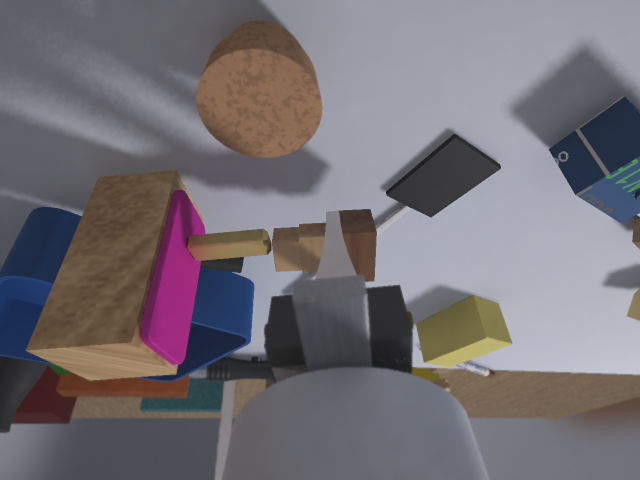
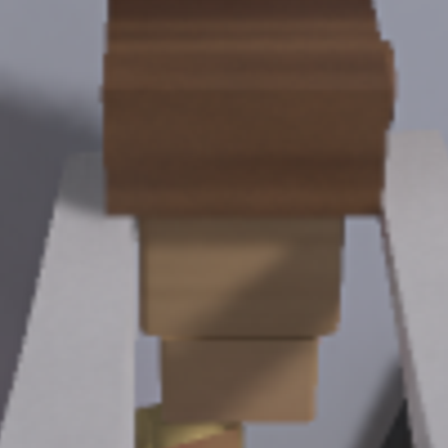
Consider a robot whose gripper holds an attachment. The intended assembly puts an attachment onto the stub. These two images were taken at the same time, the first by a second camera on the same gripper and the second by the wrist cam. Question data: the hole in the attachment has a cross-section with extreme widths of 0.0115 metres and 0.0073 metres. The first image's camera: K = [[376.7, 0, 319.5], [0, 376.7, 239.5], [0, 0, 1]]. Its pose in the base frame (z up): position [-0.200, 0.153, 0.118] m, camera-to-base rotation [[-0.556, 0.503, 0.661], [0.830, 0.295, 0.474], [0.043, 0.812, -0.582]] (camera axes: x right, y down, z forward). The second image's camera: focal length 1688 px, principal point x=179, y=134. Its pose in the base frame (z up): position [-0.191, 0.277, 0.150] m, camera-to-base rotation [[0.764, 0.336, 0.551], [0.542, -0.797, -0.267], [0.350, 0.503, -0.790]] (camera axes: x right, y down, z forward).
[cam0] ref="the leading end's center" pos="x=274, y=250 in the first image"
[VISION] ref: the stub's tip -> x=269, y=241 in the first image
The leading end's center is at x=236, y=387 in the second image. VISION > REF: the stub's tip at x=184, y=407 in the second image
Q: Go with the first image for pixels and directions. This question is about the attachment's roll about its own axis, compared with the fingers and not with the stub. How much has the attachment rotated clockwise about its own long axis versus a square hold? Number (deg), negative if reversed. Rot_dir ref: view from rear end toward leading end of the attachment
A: -0.1
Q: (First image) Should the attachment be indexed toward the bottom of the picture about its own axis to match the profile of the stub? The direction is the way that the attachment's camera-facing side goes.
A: yes
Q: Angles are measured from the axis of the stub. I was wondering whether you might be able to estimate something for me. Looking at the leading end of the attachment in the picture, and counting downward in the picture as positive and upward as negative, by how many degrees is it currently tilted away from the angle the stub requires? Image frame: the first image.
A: -2.1°
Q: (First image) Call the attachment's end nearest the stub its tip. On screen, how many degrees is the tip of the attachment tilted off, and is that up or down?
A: 2.1°, up
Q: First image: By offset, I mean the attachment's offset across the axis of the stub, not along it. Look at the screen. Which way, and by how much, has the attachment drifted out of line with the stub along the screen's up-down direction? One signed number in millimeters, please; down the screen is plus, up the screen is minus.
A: +3.7 mm
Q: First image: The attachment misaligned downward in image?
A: Yes
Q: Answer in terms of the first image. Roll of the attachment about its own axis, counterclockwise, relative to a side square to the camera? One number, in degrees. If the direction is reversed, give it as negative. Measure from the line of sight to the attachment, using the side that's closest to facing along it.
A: 35.2
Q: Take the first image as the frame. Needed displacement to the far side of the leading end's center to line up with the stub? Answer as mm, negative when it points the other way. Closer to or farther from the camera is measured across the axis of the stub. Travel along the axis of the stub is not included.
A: -4.2
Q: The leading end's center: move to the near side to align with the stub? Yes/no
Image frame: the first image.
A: yes
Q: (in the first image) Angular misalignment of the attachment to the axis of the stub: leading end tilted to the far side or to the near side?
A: near side
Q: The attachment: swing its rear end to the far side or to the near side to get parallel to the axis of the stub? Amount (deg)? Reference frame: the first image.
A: near side, 2.7 deg
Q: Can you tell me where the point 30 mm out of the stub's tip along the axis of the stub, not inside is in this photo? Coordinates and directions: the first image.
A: x=342, y=235
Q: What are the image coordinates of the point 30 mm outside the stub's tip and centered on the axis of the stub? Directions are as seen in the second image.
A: x=165, y=166
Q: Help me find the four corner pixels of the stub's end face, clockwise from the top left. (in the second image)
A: x=139, y=405, x=214, y=383, x=229, y=408, x=152, y=431
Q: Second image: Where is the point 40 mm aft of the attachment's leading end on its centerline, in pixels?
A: x=242, y=47
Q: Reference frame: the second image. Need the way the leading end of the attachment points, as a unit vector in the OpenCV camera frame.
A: [0.00, 0.84, 0.54]
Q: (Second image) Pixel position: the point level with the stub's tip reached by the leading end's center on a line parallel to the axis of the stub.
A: x=237, y=395
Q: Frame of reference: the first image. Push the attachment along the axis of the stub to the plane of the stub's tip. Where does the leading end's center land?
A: x=272, y=250
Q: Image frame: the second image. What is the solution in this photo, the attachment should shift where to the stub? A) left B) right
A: A
